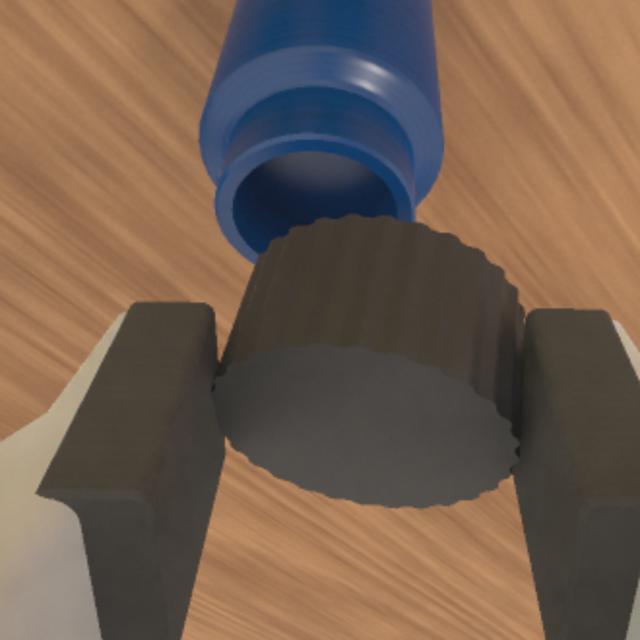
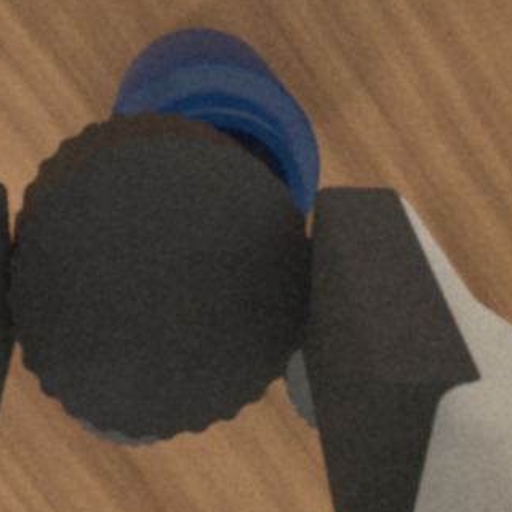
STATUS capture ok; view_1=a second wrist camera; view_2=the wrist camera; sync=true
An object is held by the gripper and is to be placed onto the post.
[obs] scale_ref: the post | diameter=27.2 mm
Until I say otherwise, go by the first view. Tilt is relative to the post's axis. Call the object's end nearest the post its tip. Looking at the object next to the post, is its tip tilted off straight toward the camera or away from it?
Its tip is tilted off toward the camera.
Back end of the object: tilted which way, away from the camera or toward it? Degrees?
Away from the camera, 4.6°
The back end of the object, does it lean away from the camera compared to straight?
Yes
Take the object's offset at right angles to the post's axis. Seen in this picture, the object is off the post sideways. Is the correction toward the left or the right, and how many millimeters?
Toward the left, 9 mm
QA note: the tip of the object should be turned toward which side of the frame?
Left
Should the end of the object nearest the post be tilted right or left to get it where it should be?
left
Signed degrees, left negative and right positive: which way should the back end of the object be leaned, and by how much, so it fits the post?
+8.7°
